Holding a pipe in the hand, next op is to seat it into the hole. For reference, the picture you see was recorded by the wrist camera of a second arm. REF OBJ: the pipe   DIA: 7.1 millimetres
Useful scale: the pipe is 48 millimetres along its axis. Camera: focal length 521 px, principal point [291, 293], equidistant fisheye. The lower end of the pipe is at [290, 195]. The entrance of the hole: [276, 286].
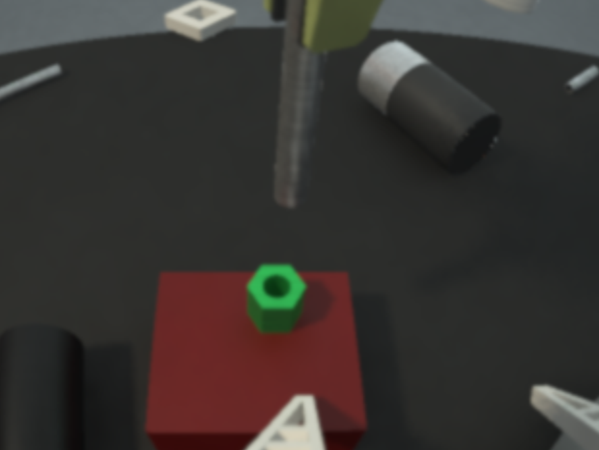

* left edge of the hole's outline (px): [262, 285]
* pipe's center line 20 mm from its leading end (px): [297, 120]
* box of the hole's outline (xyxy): [262, 274, 291, 298]
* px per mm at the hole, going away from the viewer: 3.2
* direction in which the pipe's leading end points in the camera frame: [-0.07, 0.55, 0.83]
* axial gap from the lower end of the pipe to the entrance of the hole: 0.0306 m
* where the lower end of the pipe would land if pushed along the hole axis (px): [282, 278]
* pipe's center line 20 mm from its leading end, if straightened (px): [297, 120]

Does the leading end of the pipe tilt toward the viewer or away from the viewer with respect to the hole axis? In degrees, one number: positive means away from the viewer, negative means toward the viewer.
0

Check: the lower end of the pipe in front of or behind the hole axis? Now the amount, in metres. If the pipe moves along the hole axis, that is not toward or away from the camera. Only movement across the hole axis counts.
0.0025 m behind

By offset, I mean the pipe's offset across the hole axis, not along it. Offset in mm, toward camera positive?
-2.5 mm
